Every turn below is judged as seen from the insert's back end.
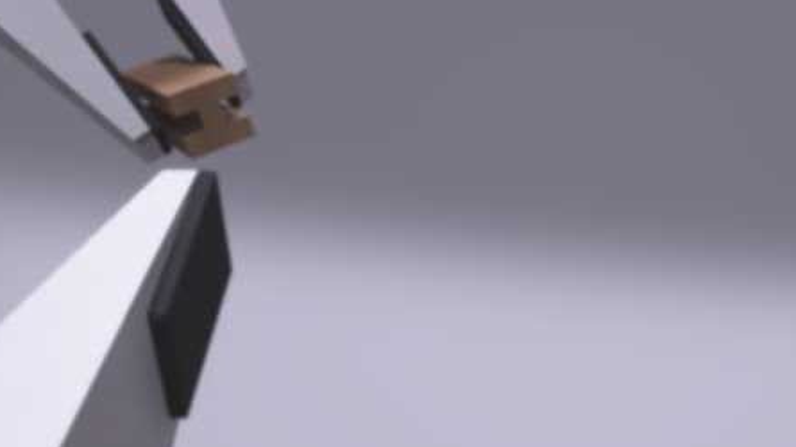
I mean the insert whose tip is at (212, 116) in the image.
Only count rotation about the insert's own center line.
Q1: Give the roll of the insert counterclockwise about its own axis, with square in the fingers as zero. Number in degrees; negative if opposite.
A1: +13.1
